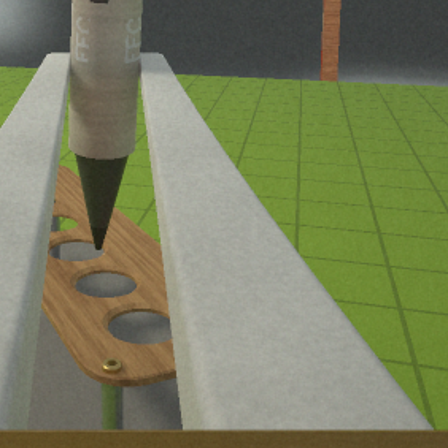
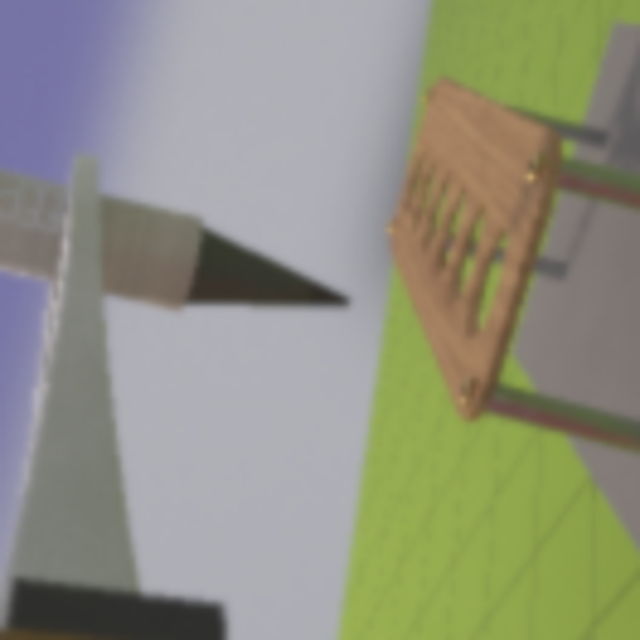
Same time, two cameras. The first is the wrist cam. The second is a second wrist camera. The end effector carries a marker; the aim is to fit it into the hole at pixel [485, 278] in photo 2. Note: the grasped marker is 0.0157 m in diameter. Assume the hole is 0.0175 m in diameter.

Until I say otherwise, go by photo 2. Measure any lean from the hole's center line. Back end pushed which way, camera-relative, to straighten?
Away from the camera.
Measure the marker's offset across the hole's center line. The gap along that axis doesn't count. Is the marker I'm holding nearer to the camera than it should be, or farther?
It's farther than it should be.
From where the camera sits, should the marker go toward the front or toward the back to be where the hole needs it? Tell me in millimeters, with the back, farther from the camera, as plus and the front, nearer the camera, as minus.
-6.0 mm
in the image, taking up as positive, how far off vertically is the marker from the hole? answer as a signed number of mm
-9.2 mm
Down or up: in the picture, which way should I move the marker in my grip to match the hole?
up
